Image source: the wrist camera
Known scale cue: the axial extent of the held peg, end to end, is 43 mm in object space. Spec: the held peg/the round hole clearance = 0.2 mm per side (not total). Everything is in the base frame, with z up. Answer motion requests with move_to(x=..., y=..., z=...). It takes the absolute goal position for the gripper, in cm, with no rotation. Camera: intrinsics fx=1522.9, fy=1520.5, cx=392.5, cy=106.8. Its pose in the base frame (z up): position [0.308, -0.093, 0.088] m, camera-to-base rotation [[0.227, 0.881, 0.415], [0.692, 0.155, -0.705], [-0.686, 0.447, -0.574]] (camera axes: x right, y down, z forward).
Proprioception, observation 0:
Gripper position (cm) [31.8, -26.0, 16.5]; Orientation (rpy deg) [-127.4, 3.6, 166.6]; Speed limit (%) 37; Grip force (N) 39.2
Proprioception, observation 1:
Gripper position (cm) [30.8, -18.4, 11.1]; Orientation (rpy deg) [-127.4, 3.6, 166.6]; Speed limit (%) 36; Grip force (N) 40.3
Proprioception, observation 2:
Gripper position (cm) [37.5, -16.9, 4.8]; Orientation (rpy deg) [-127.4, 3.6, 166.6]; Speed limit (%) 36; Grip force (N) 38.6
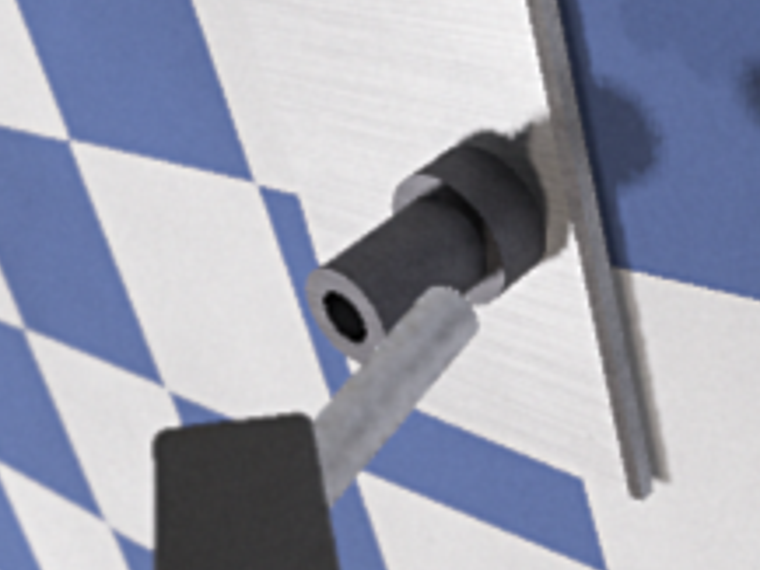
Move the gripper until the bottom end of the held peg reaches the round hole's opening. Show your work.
Now at [37.5, -16.9, 4.8]
Move by [0.6, -1.5, 0.0]
x: 37.5 + 0.6 = 38.1
y: -16.9 - 1.5 = -18.4
z: 4.8 + 0.0 = 4.8
Answer: move_to(x=38.1, y=-18.4, z=4.8)

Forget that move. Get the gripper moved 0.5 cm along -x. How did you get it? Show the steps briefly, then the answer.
Now at [37.5, -16.9, 4.8]
Move by [-0.5, 0.0, 0.0]
x: 37.5 - 0.5 = 37.0
y: -16.9 + 0.0 = -16.9
z: 4.8 + 0.0 = 4.8
Answer: move_to(x=37.0, y=-16.9, z=4.8)

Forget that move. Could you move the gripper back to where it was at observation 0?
move_to(x=31.8, y=-26.0, z=16.5)
